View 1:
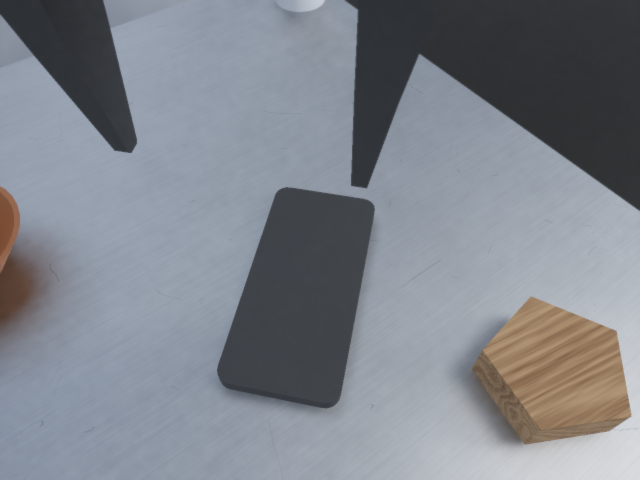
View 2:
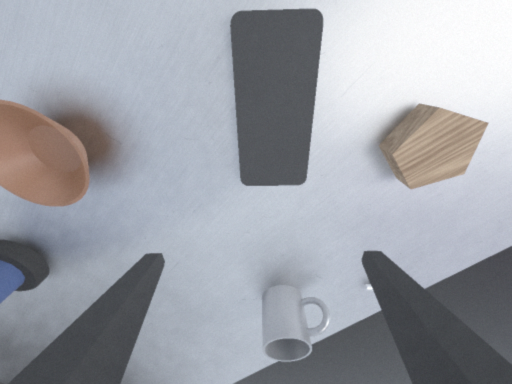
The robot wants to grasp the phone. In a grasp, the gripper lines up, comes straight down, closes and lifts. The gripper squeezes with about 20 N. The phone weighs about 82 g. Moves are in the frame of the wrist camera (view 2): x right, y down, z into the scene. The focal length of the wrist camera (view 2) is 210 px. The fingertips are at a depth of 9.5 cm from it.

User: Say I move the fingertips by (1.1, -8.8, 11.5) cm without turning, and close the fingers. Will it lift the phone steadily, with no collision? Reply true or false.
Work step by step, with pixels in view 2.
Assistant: Open fingertips: (225, 134) and (315, 131)
Their height above the table: 0.6 cm
Way in: clear.
The fingers overlap it by 0.3 cm from their tips.
Width at the pads: 7.3 cm
Once gripped, the pads press on it head-on.
Weight: about 82 g
Center of mass: (274, 113), 1.8 cm horizontally from the middle of where it's gripped
The pads can hold that.
Answer: true
